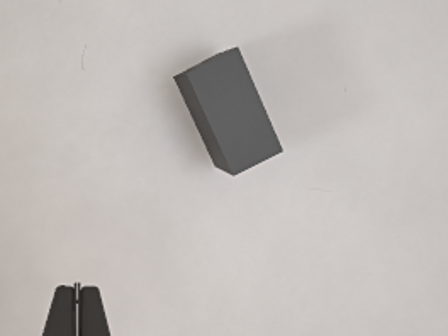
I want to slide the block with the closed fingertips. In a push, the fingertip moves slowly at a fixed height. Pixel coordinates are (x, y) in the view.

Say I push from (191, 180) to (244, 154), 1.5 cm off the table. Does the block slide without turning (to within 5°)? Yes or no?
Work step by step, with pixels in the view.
In the view, it goes mostly right.
The center of mass is at (225, 112).
The push's line passes below the center of mass.
Pushing right, below the center of mass, turns it counterclockwise.
Answer: No
